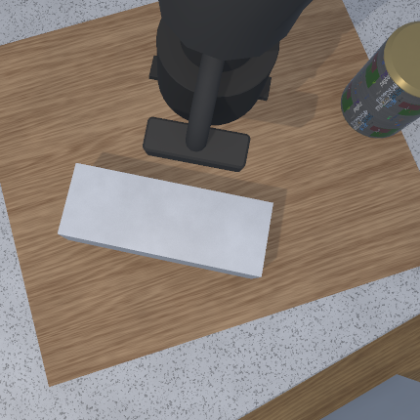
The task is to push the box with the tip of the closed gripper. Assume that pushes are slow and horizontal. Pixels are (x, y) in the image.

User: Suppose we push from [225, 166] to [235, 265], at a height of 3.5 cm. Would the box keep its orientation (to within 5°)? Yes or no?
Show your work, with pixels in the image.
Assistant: In the image, it goes mostly down.
The center of mass is at [165, 222].
The push's line passes right of the center of mass.
Pushing down, right of the center of mass, turns it clockwise.
Answer: No
